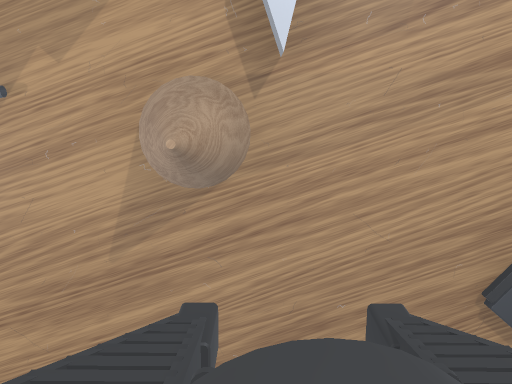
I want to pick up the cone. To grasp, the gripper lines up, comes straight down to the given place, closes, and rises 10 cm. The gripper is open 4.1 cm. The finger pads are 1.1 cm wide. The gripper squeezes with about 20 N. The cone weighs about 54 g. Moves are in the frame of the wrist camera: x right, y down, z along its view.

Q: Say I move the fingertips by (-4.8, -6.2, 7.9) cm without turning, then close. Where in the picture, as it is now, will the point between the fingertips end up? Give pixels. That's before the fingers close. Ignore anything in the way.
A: (174, 139)

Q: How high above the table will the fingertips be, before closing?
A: 5.8 cm

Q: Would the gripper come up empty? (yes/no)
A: no

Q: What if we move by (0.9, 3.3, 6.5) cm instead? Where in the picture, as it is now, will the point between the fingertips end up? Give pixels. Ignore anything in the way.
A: (300, 354)

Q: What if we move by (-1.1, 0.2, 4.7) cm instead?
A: (253, 293)

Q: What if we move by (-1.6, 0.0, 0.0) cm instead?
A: (233, 325)

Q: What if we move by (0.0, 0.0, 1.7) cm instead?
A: (287, 308)
